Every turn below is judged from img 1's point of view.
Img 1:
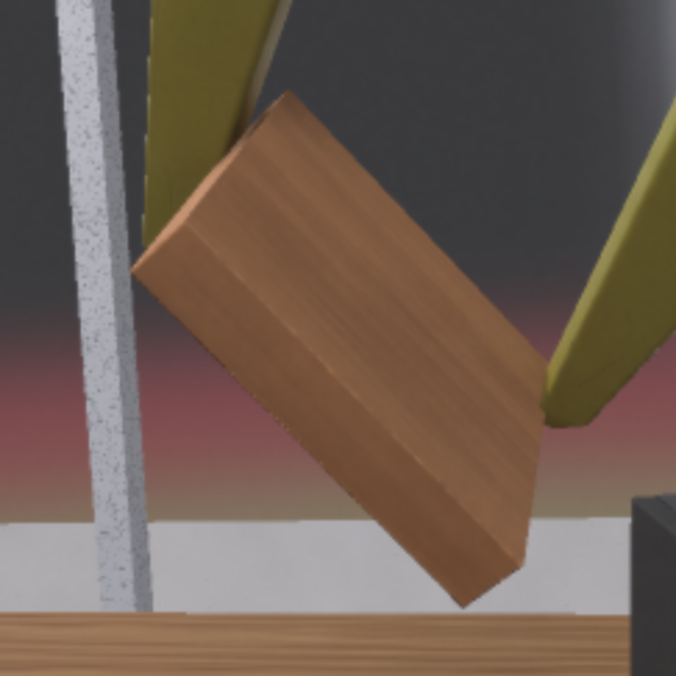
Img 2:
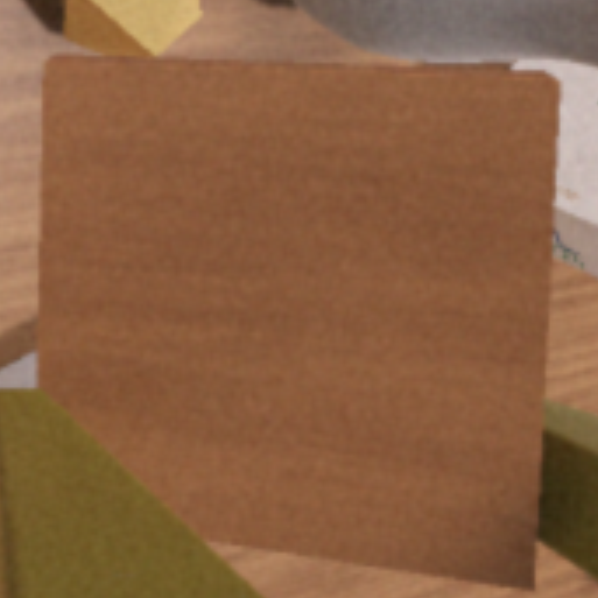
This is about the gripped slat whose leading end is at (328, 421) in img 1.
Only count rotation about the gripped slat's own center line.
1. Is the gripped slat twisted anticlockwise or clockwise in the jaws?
Clockwise

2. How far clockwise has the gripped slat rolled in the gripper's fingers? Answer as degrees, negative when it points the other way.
26
